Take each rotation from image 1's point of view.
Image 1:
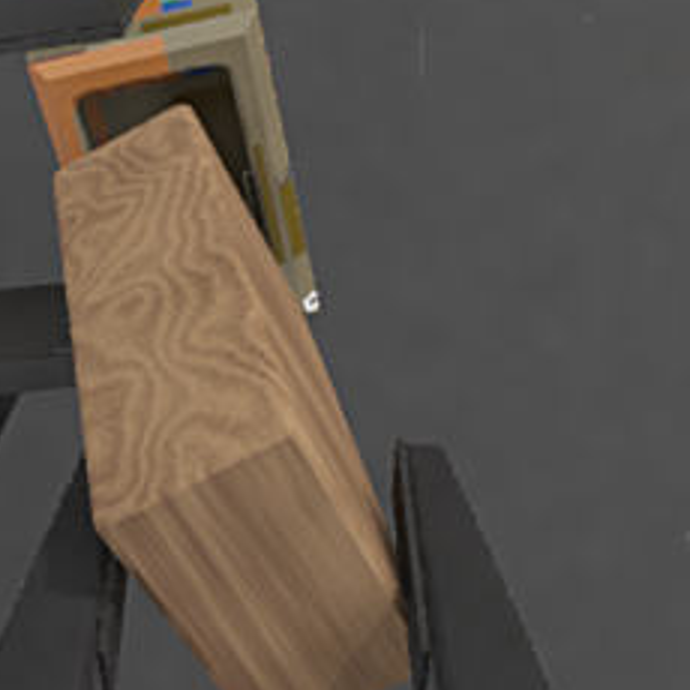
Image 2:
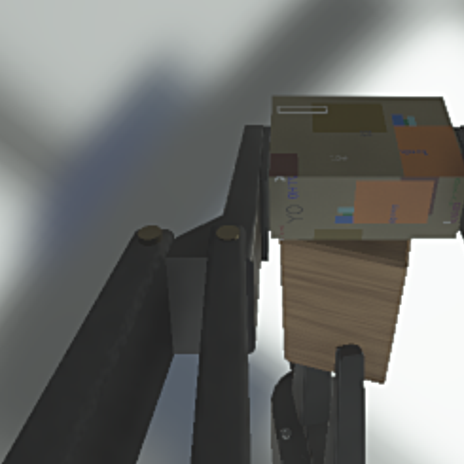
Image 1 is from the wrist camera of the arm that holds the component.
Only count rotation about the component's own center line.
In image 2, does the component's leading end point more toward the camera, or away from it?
toward
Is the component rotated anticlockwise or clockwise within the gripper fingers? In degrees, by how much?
anticlockwise, 26°
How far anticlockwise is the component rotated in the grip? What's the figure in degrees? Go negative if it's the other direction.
26
